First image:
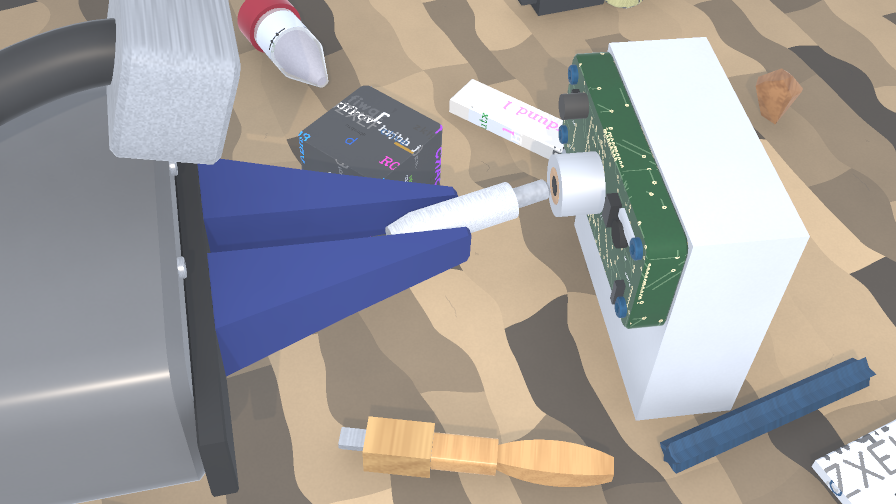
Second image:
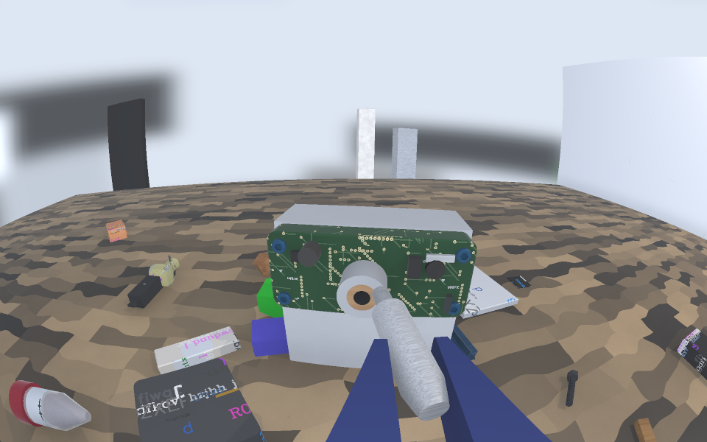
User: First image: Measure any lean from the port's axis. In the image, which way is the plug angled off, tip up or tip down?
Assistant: Tip up
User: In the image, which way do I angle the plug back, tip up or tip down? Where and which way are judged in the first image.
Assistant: Tip down
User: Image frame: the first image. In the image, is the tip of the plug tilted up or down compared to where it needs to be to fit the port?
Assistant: up
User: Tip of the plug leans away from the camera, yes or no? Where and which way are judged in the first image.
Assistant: Yes
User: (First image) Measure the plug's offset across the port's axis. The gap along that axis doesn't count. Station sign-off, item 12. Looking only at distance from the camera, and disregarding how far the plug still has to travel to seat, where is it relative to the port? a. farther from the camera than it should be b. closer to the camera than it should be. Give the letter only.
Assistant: b
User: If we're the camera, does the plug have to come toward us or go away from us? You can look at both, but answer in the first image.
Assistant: away from us
